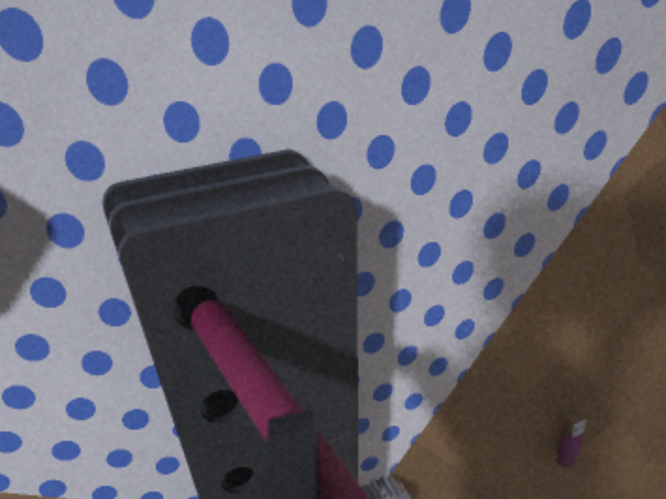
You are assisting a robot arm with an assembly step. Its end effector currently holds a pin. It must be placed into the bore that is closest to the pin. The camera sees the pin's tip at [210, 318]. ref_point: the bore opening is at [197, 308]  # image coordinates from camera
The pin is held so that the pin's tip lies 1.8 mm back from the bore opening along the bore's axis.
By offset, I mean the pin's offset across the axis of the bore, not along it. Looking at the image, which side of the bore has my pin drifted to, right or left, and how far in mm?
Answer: Right, 2.0 mm
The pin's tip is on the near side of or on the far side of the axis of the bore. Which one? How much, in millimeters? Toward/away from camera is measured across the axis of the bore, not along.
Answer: Far side, 3.3 mm
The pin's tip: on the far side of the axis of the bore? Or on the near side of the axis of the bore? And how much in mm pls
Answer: Far side, 3.3 mm
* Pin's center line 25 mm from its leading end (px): [242, 365]
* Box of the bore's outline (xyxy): [172, 285, 220, 330]
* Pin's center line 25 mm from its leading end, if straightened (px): [235, 368]
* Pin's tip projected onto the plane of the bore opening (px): [208, 315]
